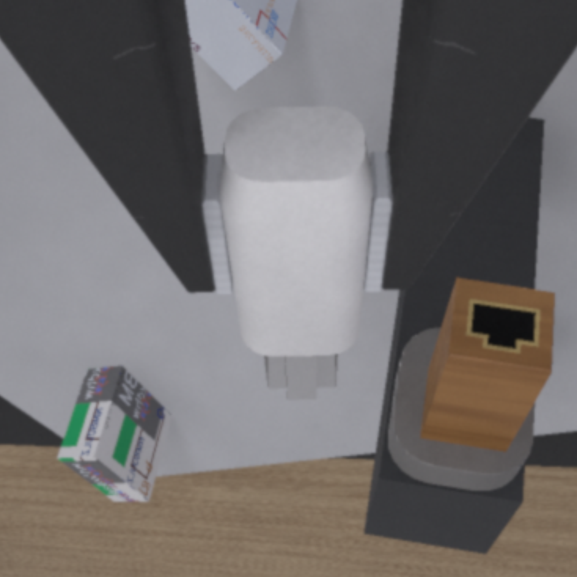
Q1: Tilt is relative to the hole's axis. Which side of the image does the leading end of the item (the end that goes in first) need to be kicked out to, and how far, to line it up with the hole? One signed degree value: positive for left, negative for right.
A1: 1.7°
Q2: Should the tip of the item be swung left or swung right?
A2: It should be swung left.
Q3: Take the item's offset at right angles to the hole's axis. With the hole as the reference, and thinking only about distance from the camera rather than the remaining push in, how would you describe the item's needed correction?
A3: Further from the camera
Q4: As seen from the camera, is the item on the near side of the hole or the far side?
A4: near
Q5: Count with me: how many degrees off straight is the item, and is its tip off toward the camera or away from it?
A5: 3.0 degrees, away from the camera.
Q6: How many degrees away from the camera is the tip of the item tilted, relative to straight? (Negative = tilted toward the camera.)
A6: 3.0°
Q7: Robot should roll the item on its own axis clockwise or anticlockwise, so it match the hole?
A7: clockwise
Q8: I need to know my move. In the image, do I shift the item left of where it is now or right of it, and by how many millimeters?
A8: Right of it, 33.1 mm
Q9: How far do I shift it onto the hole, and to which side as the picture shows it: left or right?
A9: 33.1 mm to the right
